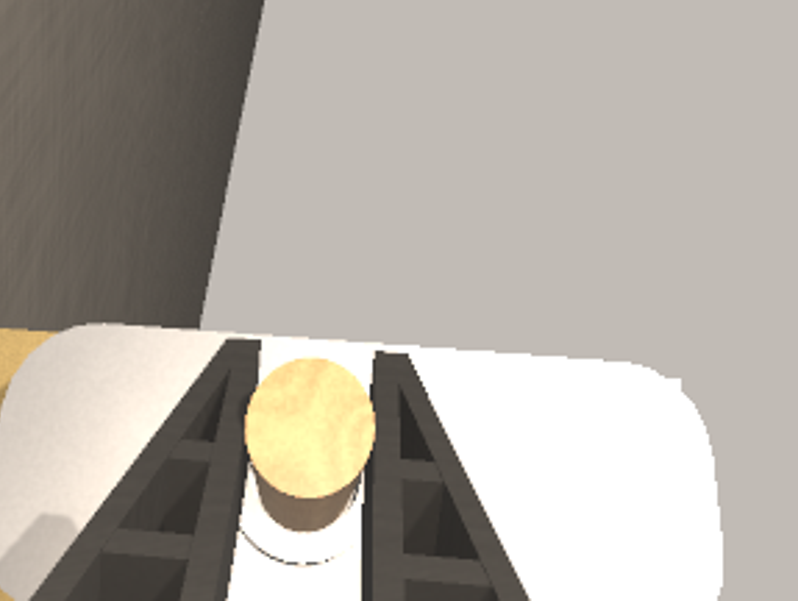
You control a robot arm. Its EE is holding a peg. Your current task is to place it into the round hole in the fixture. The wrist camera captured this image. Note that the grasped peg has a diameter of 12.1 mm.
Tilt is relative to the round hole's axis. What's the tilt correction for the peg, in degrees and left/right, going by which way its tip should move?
2° left

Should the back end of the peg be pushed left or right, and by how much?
Right, 2°

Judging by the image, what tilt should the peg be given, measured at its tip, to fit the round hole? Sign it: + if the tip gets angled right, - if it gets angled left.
-2°

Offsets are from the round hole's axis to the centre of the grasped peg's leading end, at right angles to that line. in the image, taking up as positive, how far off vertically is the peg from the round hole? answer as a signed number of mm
-1.8 mm
